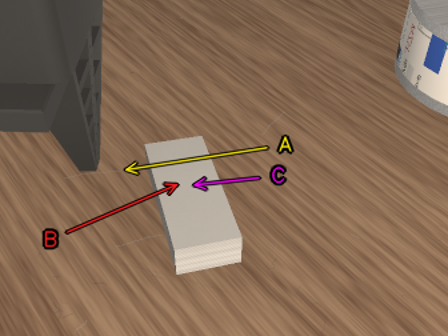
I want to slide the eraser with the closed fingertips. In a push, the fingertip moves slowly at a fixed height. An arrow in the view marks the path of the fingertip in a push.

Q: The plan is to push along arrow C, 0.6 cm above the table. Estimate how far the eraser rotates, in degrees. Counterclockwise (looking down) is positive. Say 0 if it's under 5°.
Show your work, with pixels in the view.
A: The push goes from (259, 177) to (194, 184).
In the view, it goes mostly left.
The center of mass is at (190, 199).
The push's line passes above the center of mass.
Pushing left, above the center of mass, turns it counterclockwise.
Answer: 15
